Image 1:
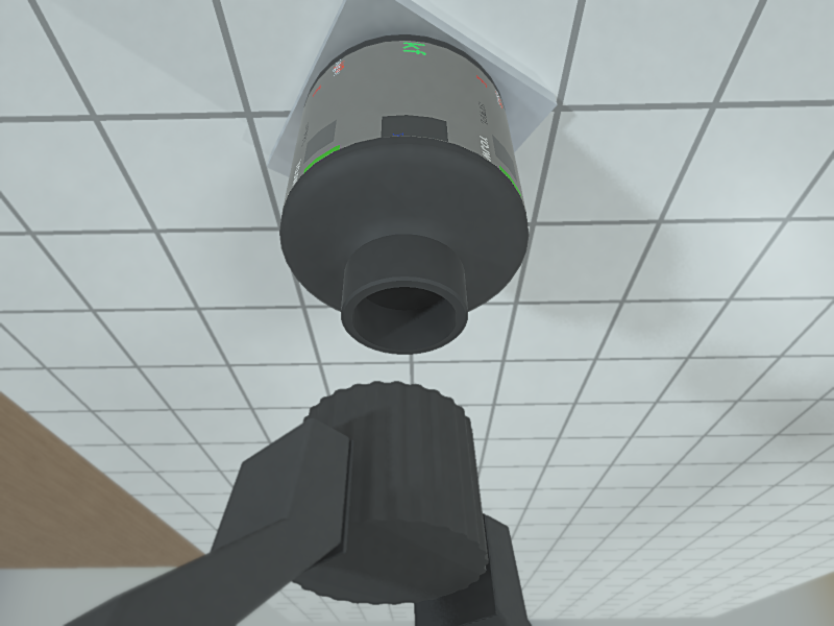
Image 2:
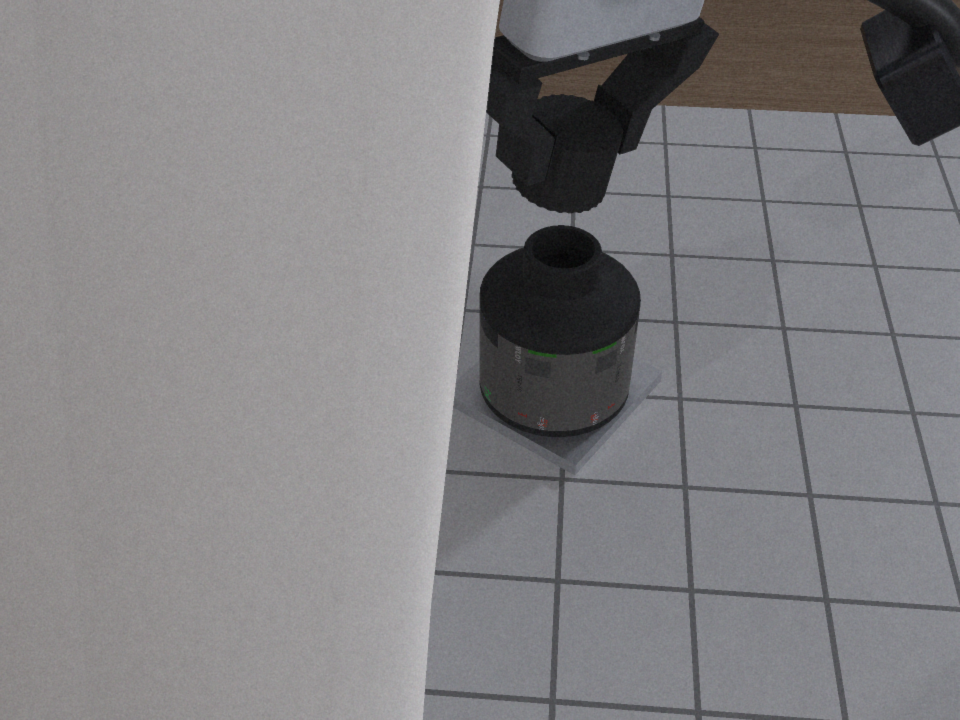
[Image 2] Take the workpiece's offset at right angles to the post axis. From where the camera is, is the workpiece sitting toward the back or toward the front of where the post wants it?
back
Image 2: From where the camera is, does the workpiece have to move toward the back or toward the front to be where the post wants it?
front
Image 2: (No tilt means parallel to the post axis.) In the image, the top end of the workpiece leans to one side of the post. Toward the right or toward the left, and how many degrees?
Toward the right, 9.5°
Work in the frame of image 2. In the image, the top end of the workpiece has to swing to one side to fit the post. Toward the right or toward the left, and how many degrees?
Toward the left, 9.5°
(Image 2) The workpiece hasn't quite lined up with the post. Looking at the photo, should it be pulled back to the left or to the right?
It should be pulled back to the right.
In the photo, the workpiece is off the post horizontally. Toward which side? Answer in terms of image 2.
The left side
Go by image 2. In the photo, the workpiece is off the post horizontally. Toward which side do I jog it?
The right side
